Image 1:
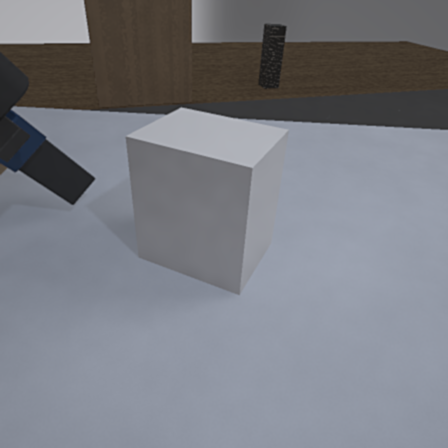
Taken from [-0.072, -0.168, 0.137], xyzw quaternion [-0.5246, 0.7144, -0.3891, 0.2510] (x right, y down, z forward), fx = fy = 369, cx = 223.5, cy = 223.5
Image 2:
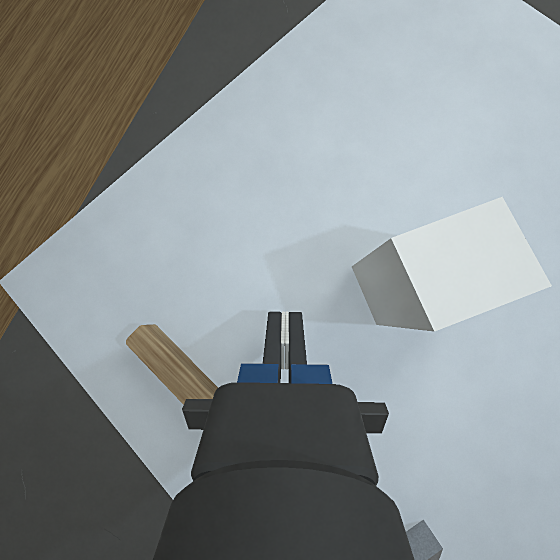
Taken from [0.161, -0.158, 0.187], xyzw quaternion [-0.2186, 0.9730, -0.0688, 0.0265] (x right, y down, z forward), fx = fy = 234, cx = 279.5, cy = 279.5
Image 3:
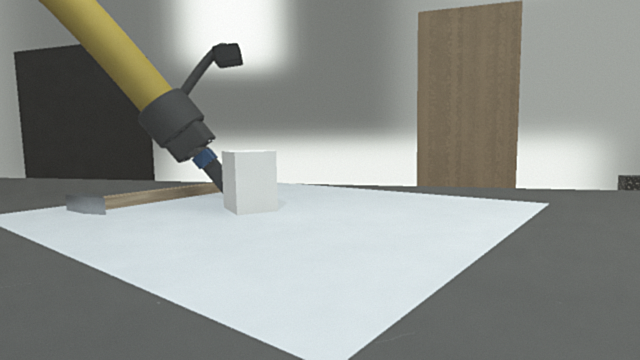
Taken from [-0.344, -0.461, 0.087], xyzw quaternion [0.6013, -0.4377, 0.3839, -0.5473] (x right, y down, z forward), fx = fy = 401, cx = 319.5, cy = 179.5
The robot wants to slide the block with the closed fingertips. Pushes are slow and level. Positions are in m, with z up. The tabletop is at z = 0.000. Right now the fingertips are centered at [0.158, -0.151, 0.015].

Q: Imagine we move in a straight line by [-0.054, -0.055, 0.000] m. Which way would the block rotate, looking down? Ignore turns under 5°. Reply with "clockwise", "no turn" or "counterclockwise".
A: no turn

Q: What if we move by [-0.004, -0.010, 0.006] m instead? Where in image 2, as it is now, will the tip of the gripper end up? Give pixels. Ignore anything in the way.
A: [295, 313]

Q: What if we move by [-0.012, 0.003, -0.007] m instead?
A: [297, 334]
